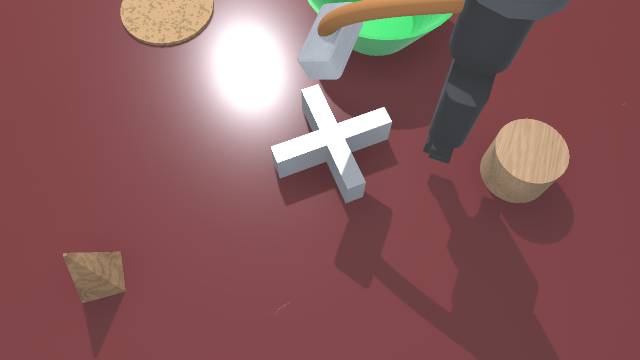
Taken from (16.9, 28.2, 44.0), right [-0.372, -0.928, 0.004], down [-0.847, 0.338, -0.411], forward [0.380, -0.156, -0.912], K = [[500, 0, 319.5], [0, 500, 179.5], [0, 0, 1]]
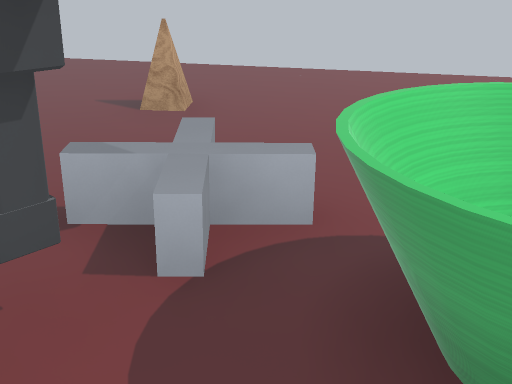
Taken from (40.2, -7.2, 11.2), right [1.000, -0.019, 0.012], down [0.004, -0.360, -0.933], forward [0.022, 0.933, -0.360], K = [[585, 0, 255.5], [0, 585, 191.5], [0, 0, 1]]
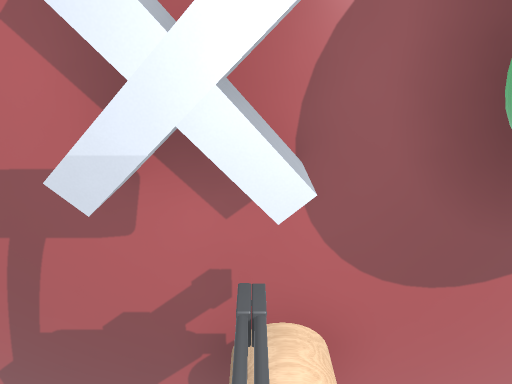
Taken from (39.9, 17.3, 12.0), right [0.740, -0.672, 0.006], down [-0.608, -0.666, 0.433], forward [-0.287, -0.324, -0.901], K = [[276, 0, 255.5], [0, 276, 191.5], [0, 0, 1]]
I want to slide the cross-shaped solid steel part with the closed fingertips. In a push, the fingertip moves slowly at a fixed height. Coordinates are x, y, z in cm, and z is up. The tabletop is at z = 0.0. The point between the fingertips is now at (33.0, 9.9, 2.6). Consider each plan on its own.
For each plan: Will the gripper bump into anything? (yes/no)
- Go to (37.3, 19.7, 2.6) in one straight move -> yes
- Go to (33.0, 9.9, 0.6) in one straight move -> no
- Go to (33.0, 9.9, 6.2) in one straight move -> no
